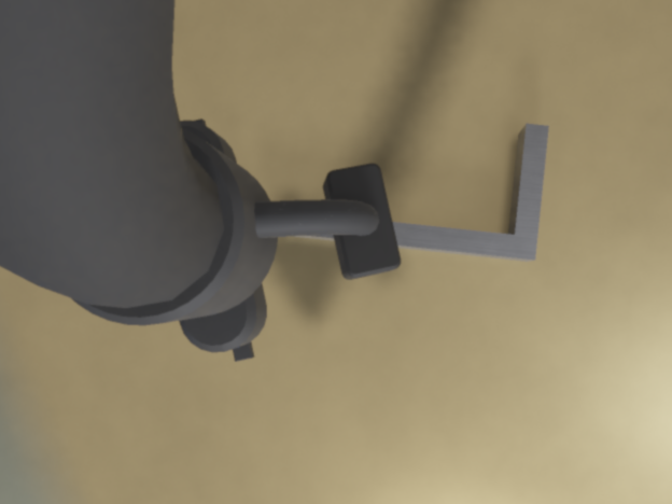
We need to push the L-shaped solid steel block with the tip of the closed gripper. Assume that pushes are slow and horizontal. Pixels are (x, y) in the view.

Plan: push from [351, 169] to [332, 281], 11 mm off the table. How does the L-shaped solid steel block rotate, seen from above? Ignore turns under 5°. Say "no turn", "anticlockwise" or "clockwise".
anticlockwise

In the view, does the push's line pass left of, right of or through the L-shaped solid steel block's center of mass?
Left of it

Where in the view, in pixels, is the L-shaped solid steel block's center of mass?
[441, 220]

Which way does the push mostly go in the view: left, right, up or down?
down
